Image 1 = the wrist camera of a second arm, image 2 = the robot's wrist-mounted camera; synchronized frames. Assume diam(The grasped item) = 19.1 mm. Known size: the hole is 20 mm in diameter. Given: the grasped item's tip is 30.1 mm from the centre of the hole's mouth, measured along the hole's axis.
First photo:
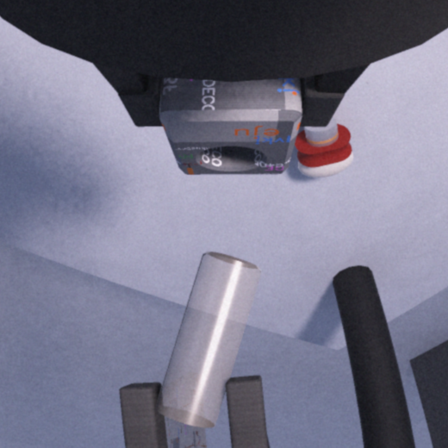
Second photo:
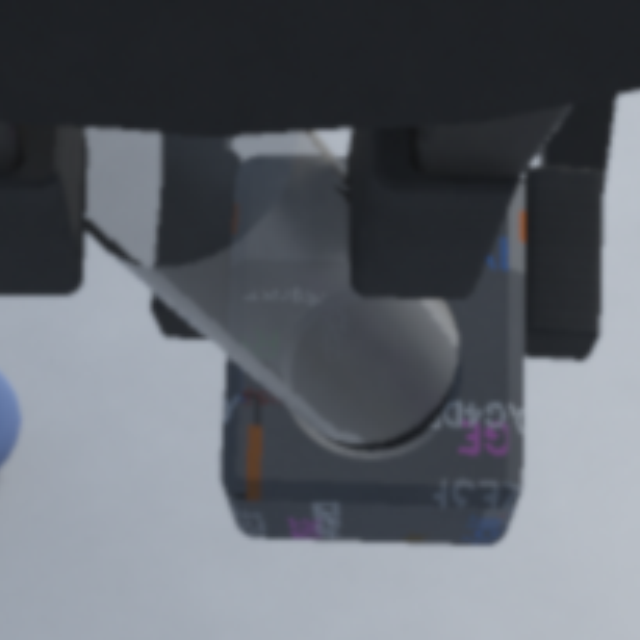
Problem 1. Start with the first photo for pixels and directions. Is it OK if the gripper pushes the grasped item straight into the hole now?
No. Swing the grasped item's rear end 16.7° right, pivoting on its tip. Shift the grasped item 0.83 cm towards the camera. Then push it straight in.
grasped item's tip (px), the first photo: (232, 260)
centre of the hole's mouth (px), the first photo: (231, 159)
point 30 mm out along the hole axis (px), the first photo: (231, 256)
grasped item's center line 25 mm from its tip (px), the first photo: (209, 337)
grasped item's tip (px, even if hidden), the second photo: (371, 358)
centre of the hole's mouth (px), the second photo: (371, 371)
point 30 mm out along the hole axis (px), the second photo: (371, 283)
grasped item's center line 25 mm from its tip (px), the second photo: (291, 272)
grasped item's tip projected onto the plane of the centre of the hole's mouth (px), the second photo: (371, 436)
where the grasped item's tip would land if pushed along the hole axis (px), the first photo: (232, 168)
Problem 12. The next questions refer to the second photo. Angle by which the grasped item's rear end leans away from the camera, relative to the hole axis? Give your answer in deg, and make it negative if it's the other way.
0.7
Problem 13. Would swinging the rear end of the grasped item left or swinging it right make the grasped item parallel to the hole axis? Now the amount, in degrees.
16.7° right
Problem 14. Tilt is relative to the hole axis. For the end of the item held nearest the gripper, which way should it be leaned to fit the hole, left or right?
right
